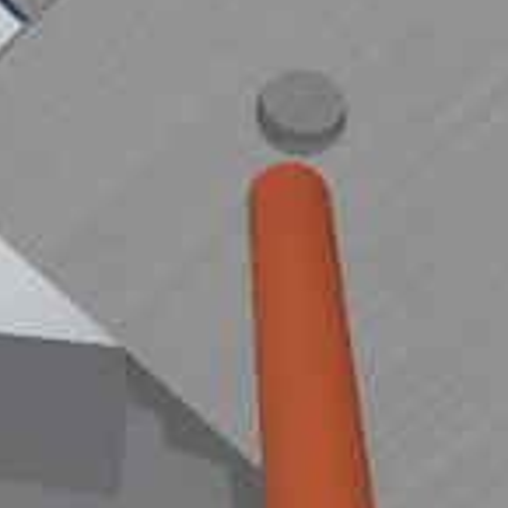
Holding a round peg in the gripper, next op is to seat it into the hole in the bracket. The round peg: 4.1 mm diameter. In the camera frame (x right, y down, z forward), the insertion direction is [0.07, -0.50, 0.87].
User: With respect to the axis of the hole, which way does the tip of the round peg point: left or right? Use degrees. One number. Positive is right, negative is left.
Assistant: -5

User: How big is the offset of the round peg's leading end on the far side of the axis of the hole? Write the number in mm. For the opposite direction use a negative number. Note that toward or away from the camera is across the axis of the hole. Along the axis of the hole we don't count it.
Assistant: 0

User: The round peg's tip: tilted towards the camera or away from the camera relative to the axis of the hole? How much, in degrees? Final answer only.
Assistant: Away, 1°

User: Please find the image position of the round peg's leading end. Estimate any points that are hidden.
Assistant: (288, 201)

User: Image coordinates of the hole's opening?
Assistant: (301, 113)

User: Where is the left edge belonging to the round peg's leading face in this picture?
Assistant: (247, 196)

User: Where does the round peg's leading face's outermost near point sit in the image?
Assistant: (294, 162)

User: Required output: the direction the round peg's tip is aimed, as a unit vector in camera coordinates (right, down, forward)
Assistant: [-0.03, -0.49, 0.87]

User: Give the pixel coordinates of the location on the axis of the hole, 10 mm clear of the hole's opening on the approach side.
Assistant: (290, 181)

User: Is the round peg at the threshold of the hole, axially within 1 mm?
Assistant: No

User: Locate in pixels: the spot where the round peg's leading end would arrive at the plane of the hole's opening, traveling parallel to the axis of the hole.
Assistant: (303, 107)
